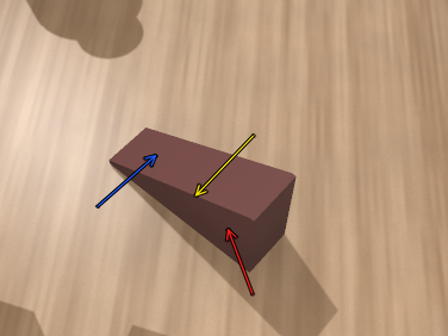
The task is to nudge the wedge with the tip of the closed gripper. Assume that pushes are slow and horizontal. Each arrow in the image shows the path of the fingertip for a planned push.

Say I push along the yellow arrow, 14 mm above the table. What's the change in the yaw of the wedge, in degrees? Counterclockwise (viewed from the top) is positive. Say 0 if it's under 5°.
21
